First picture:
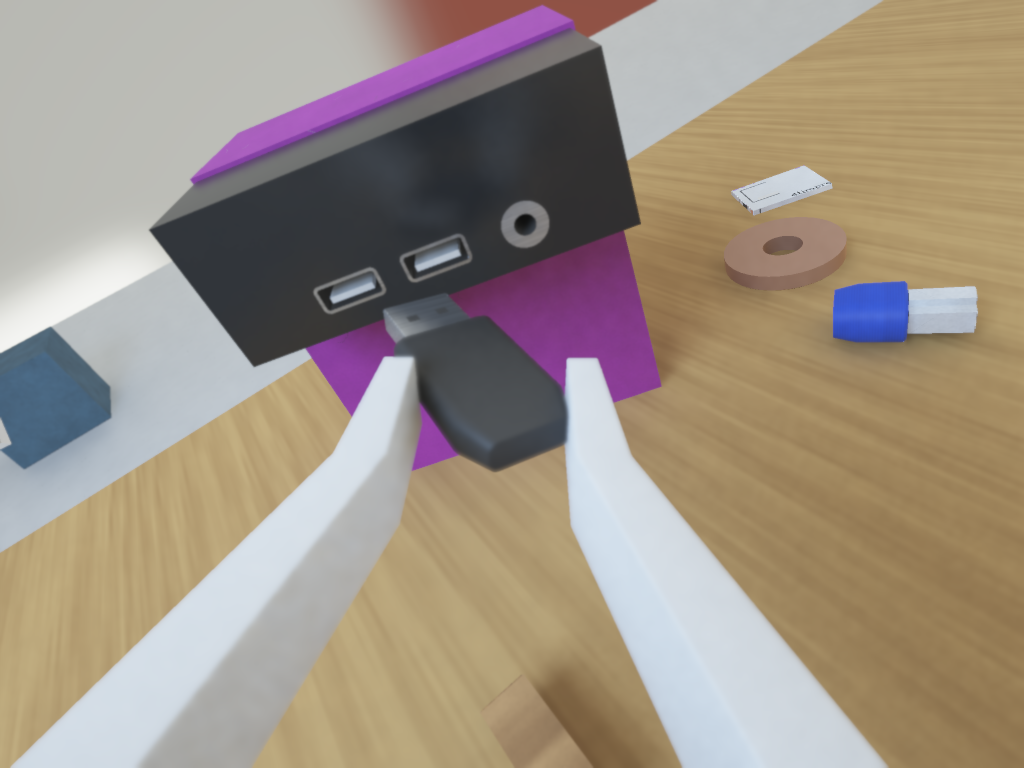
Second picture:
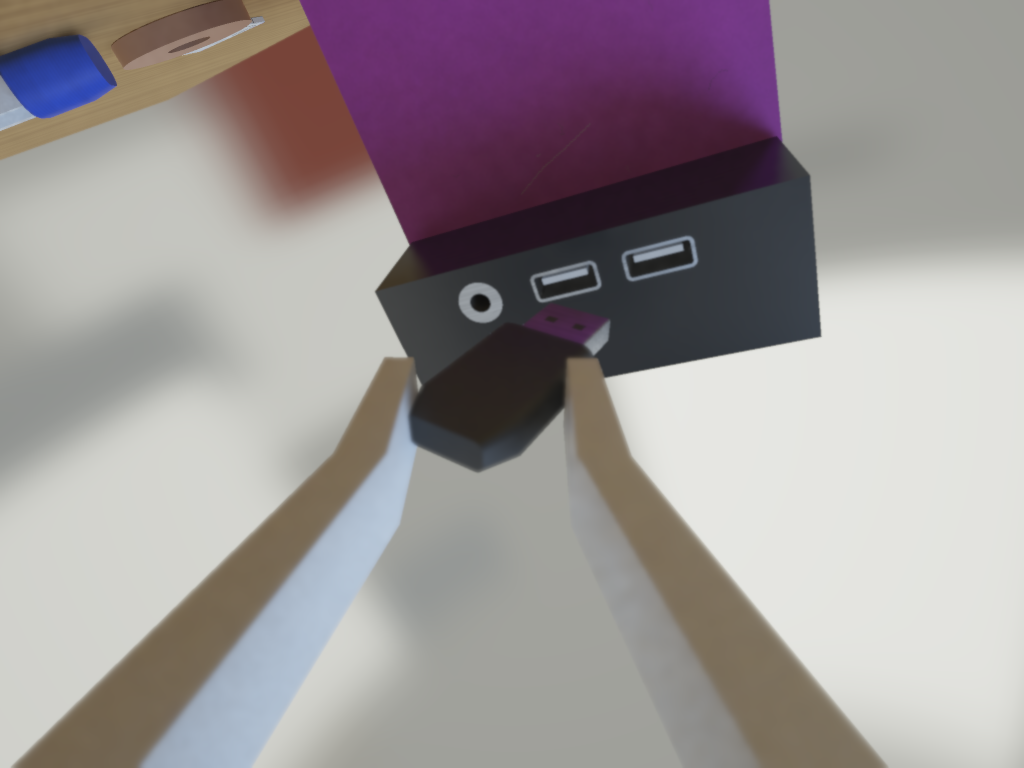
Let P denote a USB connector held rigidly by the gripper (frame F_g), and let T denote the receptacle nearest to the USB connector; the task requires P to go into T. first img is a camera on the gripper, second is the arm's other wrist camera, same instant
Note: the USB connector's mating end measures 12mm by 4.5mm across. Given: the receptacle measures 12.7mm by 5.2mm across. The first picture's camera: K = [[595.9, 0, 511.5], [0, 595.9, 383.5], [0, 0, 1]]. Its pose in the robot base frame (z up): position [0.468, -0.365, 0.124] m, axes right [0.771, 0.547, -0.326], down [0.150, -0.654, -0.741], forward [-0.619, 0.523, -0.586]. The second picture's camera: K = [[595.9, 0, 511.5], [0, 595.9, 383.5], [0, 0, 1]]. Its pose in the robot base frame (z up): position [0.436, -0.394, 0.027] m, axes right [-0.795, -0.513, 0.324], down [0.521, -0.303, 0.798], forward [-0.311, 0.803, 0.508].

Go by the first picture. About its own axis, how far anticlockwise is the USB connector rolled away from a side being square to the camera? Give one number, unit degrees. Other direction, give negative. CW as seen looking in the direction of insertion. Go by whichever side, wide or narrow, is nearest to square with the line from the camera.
-29.9

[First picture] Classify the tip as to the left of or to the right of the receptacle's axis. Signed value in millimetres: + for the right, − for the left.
-3.7

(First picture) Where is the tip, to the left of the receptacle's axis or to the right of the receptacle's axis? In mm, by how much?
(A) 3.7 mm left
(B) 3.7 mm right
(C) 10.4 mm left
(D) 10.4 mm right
A

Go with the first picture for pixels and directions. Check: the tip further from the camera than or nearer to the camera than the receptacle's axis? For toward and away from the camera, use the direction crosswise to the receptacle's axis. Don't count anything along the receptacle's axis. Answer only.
Further

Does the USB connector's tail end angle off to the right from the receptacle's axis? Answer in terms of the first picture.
Yes

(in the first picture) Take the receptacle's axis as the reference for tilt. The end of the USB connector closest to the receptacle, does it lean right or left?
It leans left.

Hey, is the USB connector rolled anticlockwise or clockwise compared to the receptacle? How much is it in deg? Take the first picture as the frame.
18.9° clockwise

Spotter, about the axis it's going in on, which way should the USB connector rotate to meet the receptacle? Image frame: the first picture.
Counterclockwise

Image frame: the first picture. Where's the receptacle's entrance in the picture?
(436, 258)

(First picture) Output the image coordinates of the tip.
(416, 311)

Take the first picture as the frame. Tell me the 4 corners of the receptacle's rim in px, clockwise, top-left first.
(402, 258), (460, 236), (469, 258), (412, 280)

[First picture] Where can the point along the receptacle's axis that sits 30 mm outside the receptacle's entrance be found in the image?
(437, 334)

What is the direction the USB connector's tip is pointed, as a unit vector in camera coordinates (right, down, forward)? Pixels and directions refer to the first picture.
[-0.49, -0.52, 0.69]

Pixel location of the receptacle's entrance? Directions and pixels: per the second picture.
(565, 282)

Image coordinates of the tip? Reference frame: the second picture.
(579, 321)

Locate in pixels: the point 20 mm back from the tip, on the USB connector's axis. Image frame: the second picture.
(521, 373)

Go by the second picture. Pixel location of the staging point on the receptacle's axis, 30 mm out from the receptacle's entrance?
(551, 360)

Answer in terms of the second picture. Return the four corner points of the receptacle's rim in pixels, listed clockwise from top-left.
(532, 278), (592, 263), (598, 286), (540, 299)

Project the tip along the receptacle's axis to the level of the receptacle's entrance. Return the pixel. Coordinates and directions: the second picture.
(584, 276)

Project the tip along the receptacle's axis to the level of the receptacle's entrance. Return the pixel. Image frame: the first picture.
(417, 266)
